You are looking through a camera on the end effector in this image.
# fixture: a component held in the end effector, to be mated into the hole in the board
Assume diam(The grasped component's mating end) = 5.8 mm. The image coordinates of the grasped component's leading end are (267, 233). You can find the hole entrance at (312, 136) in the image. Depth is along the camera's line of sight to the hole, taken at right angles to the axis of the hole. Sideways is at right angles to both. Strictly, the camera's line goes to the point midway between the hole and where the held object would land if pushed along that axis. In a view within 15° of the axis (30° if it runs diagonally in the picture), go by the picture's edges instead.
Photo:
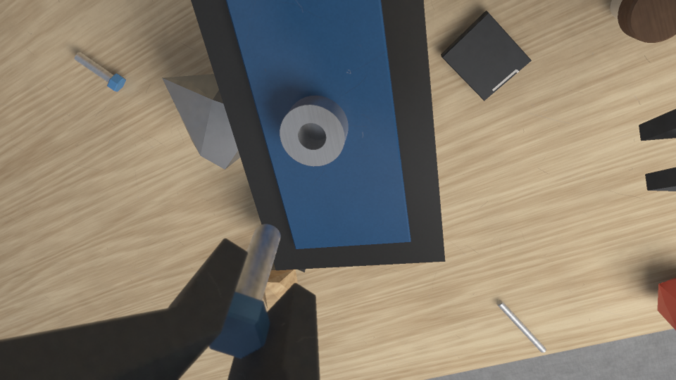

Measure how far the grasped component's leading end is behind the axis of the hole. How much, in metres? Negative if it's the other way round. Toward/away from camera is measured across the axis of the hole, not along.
0.0102
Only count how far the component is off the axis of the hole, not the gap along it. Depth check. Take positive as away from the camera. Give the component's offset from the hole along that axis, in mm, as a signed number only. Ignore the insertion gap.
+10.2
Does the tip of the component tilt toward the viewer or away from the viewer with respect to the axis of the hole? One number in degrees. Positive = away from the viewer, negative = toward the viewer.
3
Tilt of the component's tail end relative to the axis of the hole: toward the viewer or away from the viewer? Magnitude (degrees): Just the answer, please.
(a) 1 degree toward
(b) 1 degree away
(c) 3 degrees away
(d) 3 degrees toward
d
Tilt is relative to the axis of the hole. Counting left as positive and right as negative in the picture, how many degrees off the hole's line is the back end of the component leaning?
-4°
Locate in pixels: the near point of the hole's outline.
(317, 124)
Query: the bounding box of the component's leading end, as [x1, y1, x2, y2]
[258, 225, 277, 241]
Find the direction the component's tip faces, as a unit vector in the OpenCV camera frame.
[0.06, -0.49, 0.87]
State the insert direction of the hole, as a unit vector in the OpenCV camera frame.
[0.14, -0.49, 0.86]
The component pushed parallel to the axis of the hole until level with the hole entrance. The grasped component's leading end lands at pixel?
(300, 166)
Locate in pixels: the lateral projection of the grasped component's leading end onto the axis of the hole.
(281, 197)
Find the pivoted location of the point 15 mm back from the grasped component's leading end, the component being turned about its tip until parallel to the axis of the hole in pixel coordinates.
(245, 278)
